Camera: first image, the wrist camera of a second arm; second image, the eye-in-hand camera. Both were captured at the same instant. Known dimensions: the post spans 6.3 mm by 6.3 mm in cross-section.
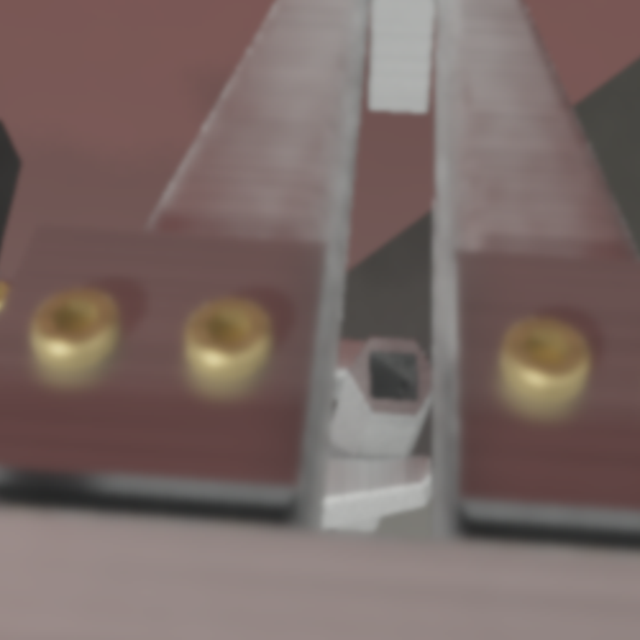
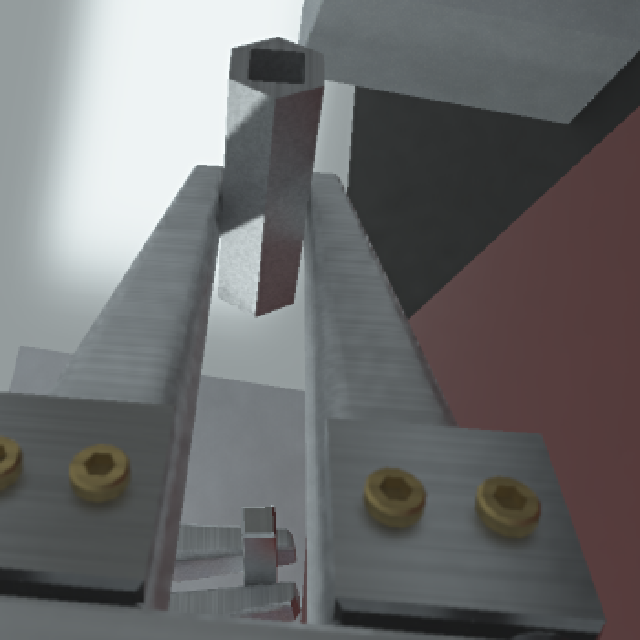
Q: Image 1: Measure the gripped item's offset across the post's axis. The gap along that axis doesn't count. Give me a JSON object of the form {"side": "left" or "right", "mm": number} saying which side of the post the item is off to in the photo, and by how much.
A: {"side": "right", "mm": 1.3}

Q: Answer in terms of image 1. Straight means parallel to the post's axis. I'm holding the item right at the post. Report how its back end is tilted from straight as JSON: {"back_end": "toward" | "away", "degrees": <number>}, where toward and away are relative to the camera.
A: {"back_end": "away", "degrees": 4}

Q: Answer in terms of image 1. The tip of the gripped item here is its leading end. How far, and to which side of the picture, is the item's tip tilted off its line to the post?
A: 8° to the right

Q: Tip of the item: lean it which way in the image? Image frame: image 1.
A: Left

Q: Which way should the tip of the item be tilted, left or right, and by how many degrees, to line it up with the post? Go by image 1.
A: Left, 8 degrees
